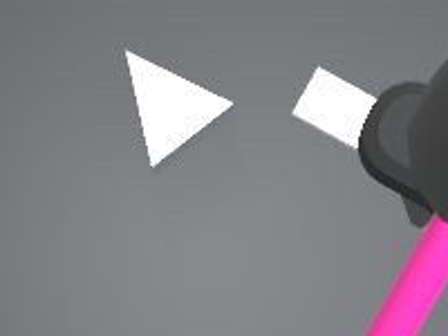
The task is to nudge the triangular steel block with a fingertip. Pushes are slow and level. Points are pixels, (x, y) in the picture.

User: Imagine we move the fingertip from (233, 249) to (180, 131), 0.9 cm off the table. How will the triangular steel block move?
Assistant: It slides along with almost no turn.
